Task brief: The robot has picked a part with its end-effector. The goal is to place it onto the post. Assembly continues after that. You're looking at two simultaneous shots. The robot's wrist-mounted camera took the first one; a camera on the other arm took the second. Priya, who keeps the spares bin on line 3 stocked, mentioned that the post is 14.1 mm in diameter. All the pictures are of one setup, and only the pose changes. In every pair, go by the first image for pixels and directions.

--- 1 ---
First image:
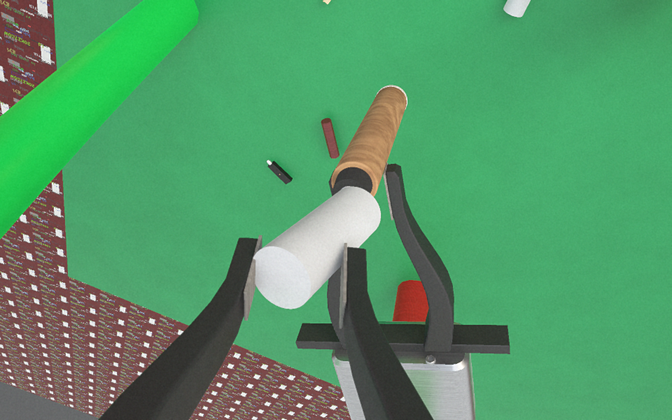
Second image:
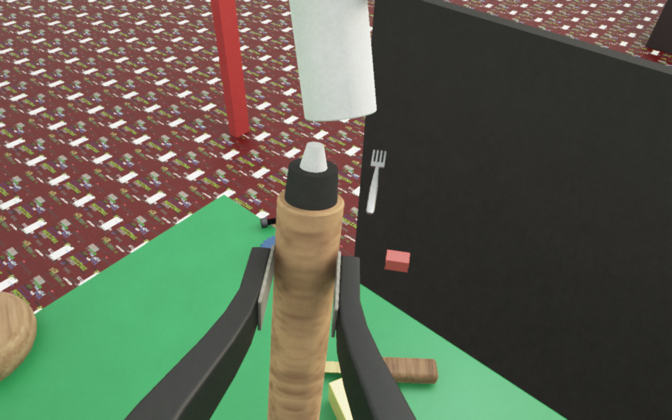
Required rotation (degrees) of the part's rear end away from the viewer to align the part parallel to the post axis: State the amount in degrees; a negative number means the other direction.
1

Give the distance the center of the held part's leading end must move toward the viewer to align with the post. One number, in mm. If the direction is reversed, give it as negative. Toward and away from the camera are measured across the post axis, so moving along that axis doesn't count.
-3.3

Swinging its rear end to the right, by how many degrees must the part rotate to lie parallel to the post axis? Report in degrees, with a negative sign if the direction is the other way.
14
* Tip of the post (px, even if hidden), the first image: (345, 202)
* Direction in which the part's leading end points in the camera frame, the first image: [0.44, -0.36, 0.82]

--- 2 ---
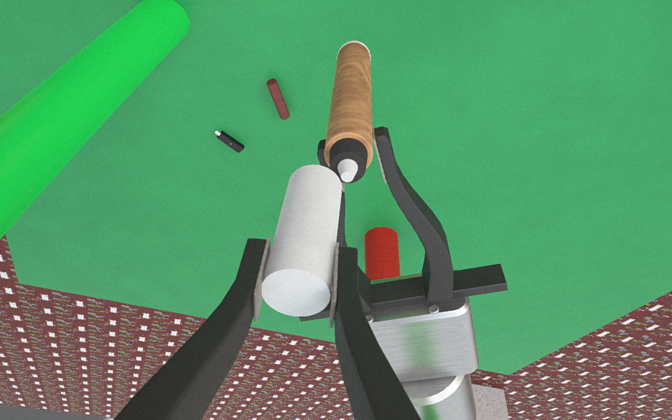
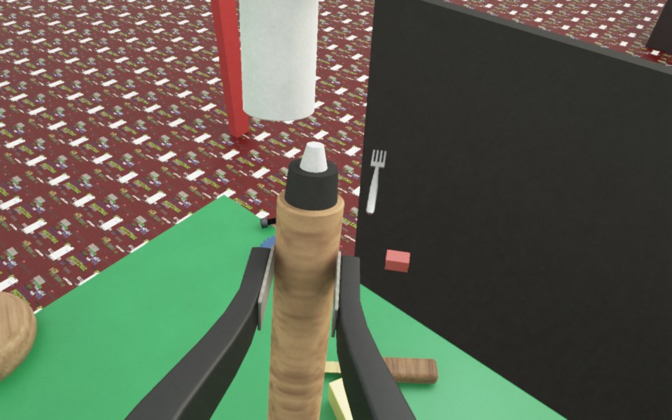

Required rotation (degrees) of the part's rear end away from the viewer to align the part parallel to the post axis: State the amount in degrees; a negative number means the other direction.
-3

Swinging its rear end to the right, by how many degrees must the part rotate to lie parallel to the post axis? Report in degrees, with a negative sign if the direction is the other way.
1
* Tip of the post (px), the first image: (347, 176)
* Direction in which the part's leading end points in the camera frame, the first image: [0.07, -0.62, 0.78]

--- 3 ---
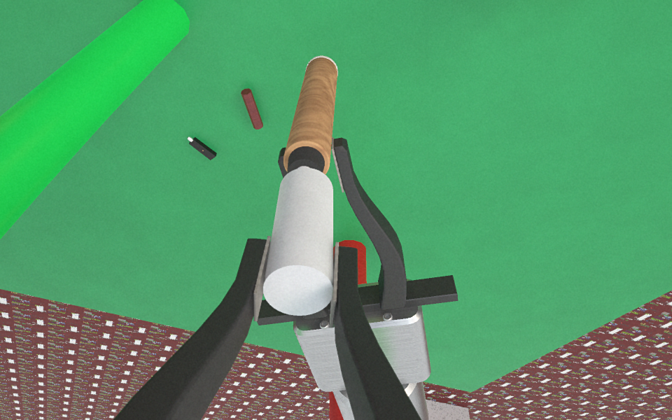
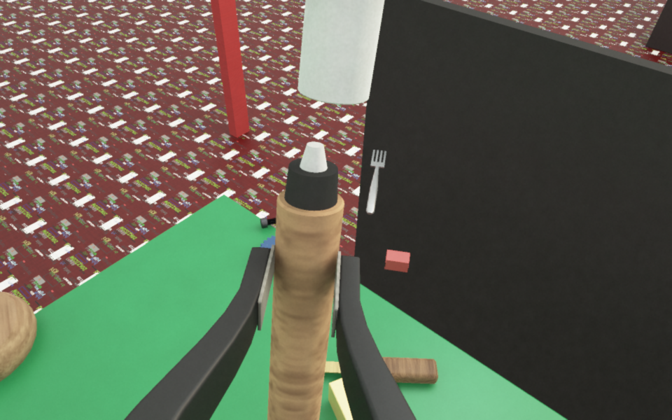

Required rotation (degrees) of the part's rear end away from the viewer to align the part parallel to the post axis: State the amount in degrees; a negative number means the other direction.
-1

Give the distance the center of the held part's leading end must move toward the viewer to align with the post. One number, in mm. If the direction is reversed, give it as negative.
-4.9

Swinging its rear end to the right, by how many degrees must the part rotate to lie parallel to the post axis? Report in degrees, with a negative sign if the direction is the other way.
-2
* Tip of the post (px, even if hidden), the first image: (303, 182)
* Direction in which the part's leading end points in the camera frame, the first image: [-0.01, -0.58, 0.82]
